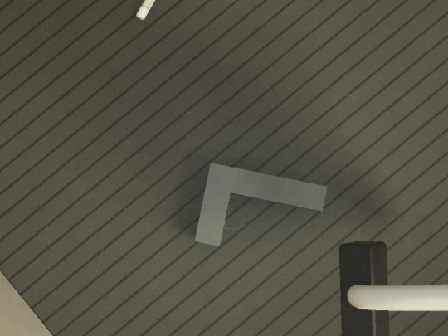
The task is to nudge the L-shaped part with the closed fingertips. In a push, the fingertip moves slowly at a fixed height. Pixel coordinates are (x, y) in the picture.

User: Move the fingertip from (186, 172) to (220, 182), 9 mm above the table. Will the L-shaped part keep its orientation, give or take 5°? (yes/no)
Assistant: yes
